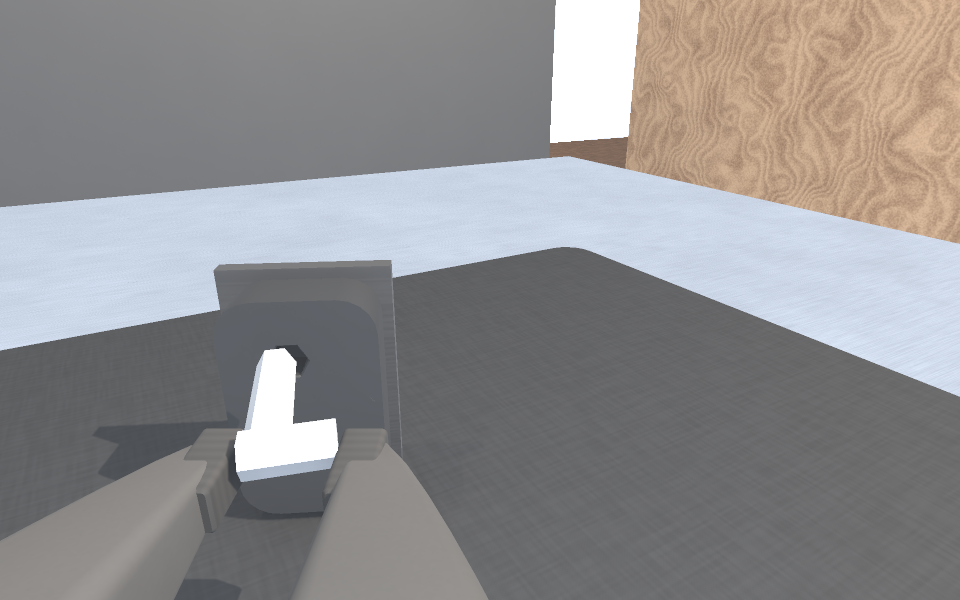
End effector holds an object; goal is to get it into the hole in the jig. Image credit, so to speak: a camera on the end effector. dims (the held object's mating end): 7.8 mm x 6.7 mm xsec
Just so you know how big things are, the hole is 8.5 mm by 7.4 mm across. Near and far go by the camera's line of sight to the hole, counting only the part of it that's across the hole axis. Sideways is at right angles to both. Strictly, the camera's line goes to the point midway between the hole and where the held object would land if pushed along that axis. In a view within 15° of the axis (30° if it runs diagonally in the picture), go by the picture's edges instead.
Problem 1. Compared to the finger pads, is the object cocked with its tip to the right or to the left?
Left

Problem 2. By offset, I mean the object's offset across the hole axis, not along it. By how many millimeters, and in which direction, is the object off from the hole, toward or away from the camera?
3.6 mm toward the camera

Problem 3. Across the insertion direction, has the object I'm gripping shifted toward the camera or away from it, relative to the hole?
It has shifted toward the camera.

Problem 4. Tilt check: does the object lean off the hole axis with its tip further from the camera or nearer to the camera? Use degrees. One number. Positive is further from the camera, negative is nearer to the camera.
5

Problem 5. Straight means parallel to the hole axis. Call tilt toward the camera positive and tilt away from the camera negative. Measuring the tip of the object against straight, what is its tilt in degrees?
-5°

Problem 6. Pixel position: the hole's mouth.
(288, 361)

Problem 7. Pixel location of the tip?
(276, 363)

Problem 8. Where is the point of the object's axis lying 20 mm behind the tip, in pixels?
(270, 414)

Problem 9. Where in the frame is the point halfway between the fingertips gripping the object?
(298, 447)

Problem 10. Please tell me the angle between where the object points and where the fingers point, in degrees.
14°

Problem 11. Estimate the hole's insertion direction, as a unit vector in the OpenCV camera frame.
[-0.09, -0.37, 0.92]

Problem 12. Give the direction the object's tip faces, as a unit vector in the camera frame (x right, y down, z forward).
[-0.25, -0.35, 0.90]

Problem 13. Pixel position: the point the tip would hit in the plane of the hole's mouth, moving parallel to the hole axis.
(285, 344)

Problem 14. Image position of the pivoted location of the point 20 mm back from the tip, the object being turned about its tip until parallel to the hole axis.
(250, 417)
